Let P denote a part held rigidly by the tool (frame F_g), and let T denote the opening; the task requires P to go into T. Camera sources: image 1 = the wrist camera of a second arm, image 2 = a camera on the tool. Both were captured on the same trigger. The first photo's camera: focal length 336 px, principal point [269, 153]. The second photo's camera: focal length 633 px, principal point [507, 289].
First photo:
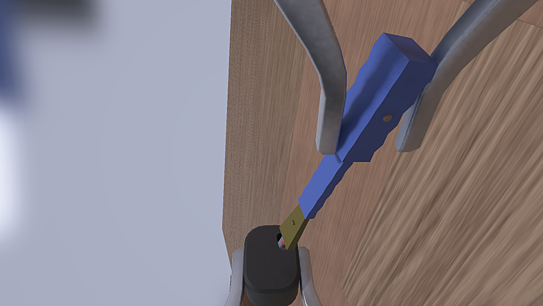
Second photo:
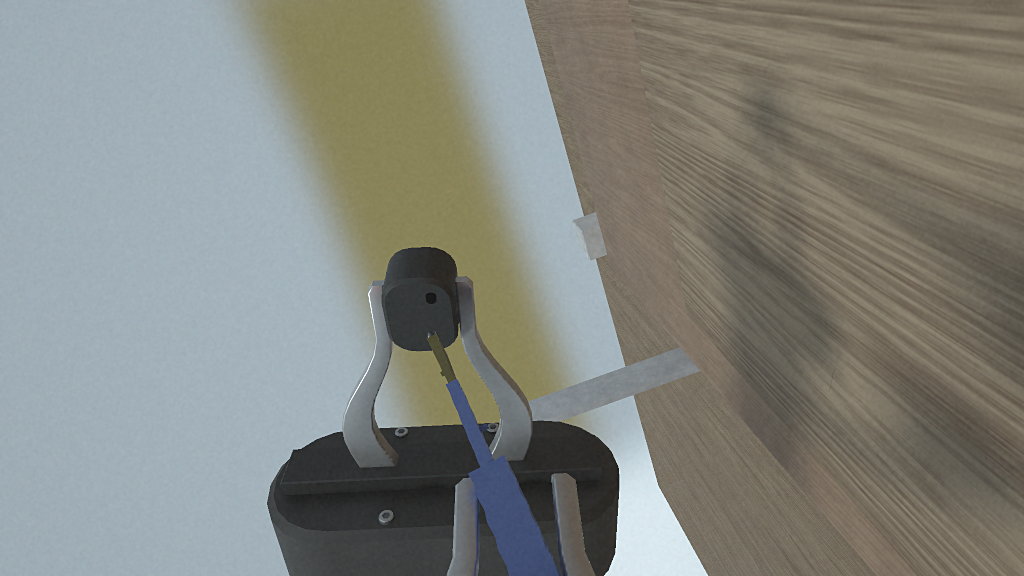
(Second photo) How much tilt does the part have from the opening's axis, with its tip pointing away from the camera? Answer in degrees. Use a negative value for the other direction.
5
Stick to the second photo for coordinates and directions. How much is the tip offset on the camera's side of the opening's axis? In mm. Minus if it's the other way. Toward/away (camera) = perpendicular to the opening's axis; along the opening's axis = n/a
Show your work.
The second photo: tip at [432, 335], opening at [431, 298]
The first photo: tip at [281, 245], opening at [280, 237]
Let g be the gap along the axis, d the offset away from the second photo's camera, and s the offset to the right in the second photo
s ≈ 1.4 mm
In the second photo it looks 10.2 mm out along the axis: 0.62 g + 0.78 d = 10.2
In the first photo it looks -2.7 mm out along the axis: 0.49 g - 0.86 d - 0.12 s = -2.7
Solving: g = 7.4 mm, d = 7.2 mm
Final answer: -7.2
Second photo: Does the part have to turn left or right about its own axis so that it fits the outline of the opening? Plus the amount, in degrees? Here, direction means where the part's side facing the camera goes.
Right, 14°
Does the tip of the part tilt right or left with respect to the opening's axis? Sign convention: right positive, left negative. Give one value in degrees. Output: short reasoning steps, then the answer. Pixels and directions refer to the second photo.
Tip at [432, 335]
50 mm back along its center line: [492, 475]
If it were straight, that would be at [416, 493]
The difference has a component of 73.6 px right
At about 4.71 px/mm, that's 73.6 / 4.71 = 15.6 mm
Its tail end leans asin(15.6 / 50) = 18° that way, so its tip points left
Final answer: -18
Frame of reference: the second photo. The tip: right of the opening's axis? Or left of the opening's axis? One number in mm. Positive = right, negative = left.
1.4
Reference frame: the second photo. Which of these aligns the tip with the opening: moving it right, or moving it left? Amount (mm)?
Left, 1.4 mm
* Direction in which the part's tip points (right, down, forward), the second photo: [-0.35, -0.54, 0.77]
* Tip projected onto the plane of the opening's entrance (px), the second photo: [434, 318]
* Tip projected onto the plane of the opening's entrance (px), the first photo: [281, 255]
